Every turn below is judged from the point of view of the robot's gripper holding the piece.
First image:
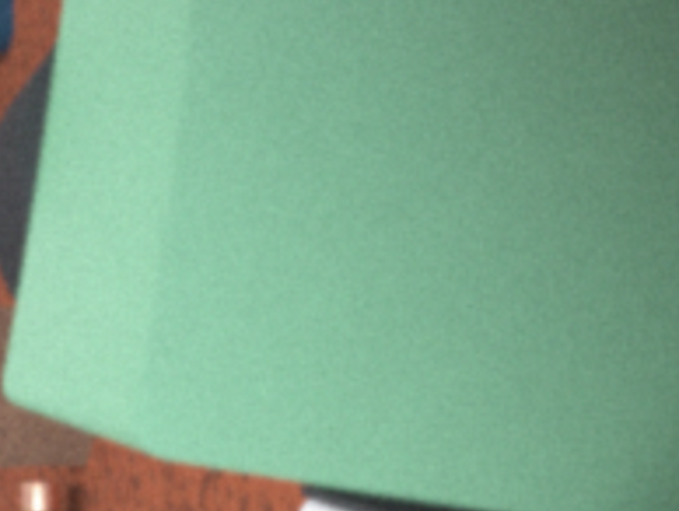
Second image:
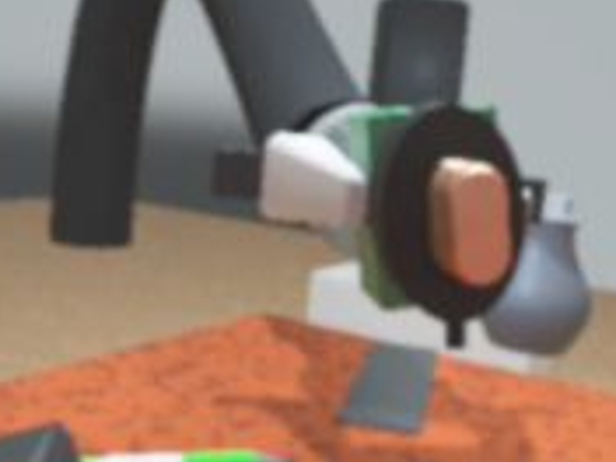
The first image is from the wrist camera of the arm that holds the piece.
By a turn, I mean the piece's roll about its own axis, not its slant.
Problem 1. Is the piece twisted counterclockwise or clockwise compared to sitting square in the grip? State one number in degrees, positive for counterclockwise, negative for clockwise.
-11
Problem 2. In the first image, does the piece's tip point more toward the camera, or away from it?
Away
